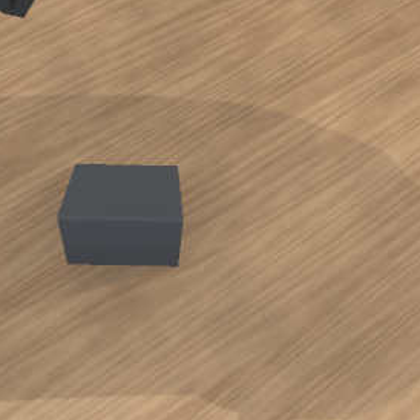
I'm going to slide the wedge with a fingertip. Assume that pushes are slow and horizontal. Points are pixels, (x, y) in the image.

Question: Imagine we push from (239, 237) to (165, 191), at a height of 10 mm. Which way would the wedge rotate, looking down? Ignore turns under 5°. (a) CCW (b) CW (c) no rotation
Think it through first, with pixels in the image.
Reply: In the image, it goes mostly left.
The center of mass is at (123, 213). Projected to the push's height, it's at (123, 218).
The push's line passes above the center of mass.
Pushing left, above the center of mass, turns it counterclockwise.
Answer: a
